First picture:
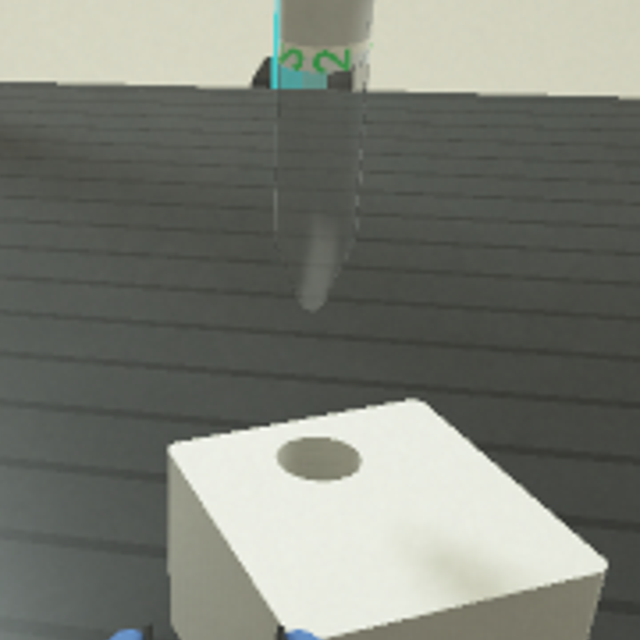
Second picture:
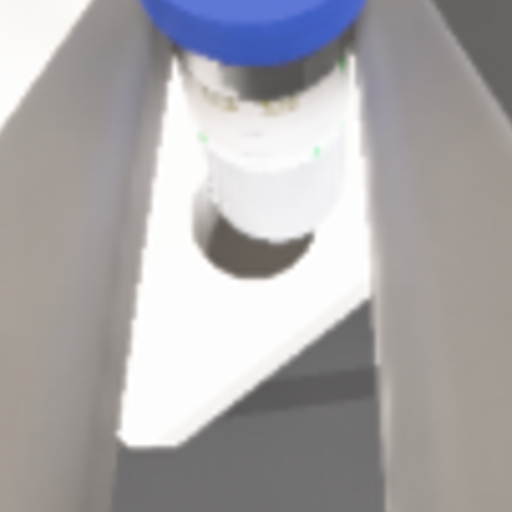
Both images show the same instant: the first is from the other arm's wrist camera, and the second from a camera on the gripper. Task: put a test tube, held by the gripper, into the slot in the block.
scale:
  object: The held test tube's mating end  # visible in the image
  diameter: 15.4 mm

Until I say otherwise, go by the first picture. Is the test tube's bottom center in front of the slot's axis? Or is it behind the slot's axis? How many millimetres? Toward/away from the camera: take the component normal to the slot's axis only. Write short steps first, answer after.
Bottom at (310, 305), slot at (318, 458)
Gap along the axis ≈ 33.2 mm
Pushed straight in, it lands at (300, 449)
Its miss has a component of 7.1 px away from the viewer
Scale that way ≈ 2.44 px/mm
Offset = 7.1 / 2.44 = 2.9 mm
So: Behind, 2.9 mm
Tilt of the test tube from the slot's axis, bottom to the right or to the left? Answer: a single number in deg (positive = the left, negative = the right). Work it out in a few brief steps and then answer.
Bottom at (310, 305)
50 mm back along its center line: (324, 40)
If it were straight, that would be at (328, 35)
The difference has a component of 3.9 px to the left
At about 5.96 px/mm, that's 3.9 / 5.96 = 0.7 mm
Its tail end leans asin(0.7 / 50) = 1° that way, so its bottom points to the right
So: -1
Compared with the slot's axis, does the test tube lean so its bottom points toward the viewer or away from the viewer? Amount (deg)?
Away, 4 degrees
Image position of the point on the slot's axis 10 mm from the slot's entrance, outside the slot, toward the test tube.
(322, 417)
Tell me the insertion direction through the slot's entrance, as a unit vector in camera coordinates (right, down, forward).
[0.02, 0.85, 0.53]
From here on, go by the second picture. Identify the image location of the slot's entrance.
(253, 217)
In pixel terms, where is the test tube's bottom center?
(279, 199)
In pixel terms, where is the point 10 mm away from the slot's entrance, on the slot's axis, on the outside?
(250, 207)
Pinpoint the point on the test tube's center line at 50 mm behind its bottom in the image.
(267, 81)
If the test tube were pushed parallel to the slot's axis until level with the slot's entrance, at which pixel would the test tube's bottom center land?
(285, 232)
